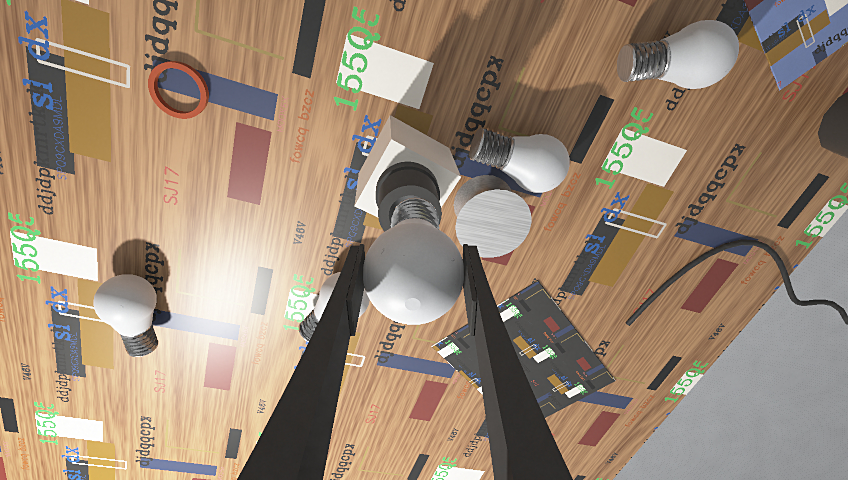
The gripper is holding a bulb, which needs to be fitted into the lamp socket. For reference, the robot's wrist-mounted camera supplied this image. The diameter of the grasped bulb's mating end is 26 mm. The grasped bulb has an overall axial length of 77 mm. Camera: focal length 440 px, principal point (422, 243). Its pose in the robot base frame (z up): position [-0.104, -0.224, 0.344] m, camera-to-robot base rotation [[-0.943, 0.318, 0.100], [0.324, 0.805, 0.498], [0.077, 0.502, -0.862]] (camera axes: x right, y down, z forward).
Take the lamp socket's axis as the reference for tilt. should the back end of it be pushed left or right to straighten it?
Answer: right

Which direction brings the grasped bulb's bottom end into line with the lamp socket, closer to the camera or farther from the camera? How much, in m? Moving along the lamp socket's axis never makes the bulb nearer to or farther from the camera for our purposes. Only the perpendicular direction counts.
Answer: 0.0118 m farther

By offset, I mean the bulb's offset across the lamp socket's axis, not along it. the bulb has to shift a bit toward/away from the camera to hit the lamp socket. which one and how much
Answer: away, 11.8 mm

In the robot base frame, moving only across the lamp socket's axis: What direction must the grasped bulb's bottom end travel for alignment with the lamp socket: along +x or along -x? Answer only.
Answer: +x

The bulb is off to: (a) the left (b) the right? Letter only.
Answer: b

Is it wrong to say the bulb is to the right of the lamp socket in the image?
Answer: No

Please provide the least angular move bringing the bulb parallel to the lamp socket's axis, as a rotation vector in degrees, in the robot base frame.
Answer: [-1, -4, 0]

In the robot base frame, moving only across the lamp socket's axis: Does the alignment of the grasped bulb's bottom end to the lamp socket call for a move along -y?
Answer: no

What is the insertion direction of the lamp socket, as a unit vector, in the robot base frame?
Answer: [0.00, 0.00, -1.00]

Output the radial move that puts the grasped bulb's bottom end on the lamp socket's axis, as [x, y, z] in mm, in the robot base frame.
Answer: [5.4, 10.9, 0.0]

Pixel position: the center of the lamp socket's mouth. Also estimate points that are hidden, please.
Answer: (410, 215)

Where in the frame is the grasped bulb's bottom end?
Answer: (415, 217)

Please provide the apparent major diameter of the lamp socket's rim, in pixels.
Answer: 43

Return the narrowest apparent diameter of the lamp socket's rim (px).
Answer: 38

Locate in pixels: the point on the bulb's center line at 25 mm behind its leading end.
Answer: (414, 240)

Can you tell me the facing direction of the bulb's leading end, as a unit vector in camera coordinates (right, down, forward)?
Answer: [0.00, -0.50, 0.86]

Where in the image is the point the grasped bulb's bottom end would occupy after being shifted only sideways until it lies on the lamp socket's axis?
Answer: (412, 236)

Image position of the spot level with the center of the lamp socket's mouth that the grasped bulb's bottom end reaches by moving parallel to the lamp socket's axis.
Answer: (412, 197)
